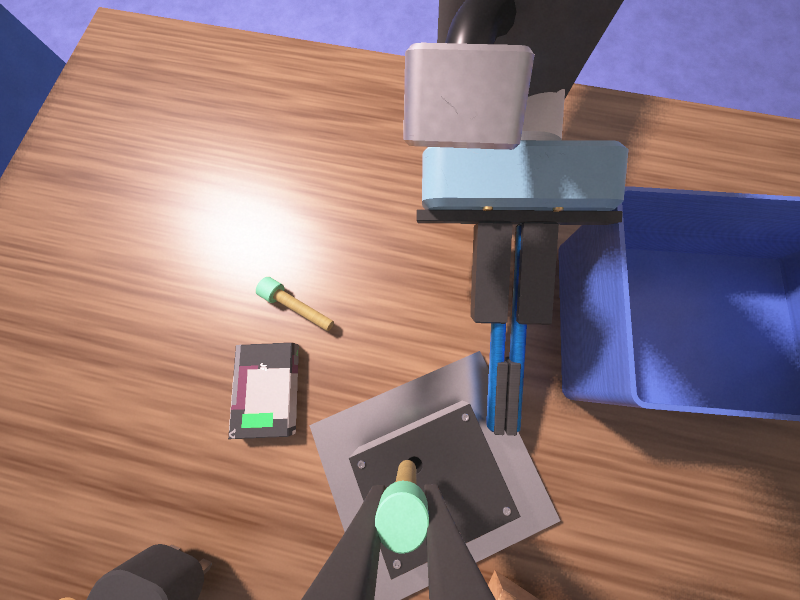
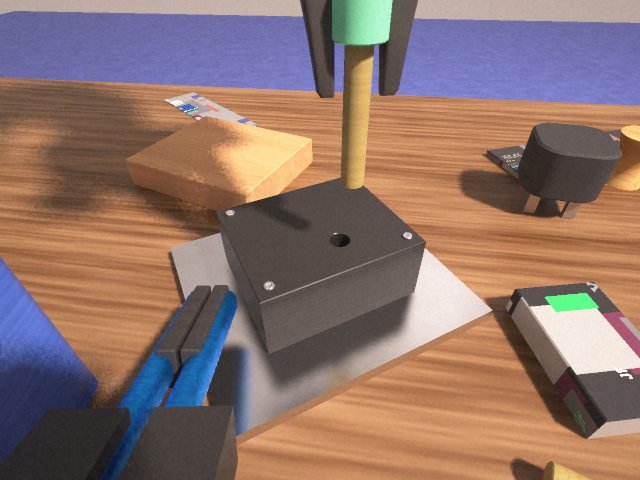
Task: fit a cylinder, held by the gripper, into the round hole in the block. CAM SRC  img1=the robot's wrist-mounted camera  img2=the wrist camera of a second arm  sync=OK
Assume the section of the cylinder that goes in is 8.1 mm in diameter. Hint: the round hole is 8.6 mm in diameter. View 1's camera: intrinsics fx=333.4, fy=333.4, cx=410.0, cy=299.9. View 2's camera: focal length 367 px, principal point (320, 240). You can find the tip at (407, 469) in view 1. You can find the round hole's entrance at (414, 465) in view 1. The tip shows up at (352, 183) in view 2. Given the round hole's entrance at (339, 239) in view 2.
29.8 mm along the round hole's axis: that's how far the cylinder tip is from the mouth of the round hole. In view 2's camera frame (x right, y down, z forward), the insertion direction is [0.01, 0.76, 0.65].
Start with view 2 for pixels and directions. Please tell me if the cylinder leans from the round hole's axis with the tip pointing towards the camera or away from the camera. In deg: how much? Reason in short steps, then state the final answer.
If it were straight, the cylinder would be seen about 58° from end-on
It's seen about 59° from end-on
Its tail end leans 59 - 58 = 1° away from the camera, so its tip points towards the camera
=> 1 degree towards
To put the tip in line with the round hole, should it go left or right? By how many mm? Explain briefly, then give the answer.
Tip at (352, 183), round hole at (339, 239)
Gap along the axis ≈ 29.8 mm
Pushed straight in, it lands at (348, 247)
Its miss has a component of 9.2 px right
Scale that way ≈ 2.46 px/mm
Offset = 9.2 / 2.46 = 3.7 mm
=> 3.7 mm left
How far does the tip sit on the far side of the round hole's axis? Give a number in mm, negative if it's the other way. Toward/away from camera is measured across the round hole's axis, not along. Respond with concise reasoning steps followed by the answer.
View 2: tip at (352, 183), round hole at (339, 239)
View 1: tip at (407, 469), round hole at (414, 465)
Let g be the gap along the axis, d the offset away from view 2's camera, and s the offset to the right in view 2
s ≈ 3.7 mm
In view 2 it looks 19.8 mm out along the axis: 0.76 g + 0.65 d - 0.01 s = 19.8
In view 1 it looks 1.7 mm out along the axis: 0.22 g + 0.97 d - 0.11 s = 1.7
Solving: g = 30.1 mm, d = -4.6 mm
=> -4.6
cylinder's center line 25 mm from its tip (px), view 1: (405, 486)
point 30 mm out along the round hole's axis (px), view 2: (341, 176)
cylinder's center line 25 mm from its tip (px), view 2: (355, 113)
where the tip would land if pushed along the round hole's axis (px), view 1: (408, 455)
